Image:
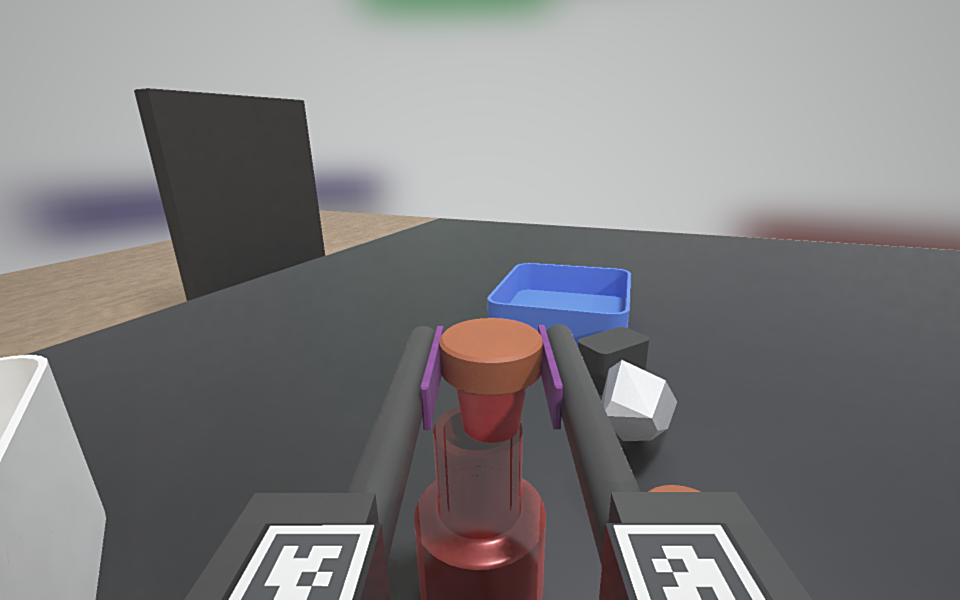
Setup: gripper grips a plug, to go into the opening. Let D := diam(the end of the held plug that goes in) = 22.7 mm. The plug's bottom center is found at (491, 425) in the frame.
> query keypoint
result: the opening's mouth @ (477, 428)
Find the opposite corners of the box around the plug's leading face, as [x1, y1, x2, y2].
[463, 409, 519, 442]
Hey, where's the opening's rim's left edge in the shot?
(443, 428)
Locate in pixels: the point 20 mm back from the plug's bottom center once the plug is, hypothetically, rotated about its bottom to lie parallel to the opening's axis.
(490, 371)
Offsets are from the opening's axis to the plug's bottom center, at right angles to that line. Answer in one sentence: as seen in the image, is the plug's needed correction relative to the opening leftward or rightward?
Its needed correction is leftward.
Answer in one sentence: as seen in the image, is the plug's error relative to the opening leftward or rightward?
Its error is rightward.
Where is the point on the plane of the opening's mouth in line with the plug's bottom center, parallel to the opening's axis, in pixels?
(491, 428)
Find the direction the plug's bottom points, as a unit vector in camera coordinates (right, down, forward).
[0.01, 0.94, 0.33]
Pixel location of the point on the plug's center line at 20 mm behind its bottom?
(491, 371)
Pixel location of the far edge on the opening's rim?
(477, 408)
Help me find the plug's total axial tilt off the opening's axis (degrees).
0.5°
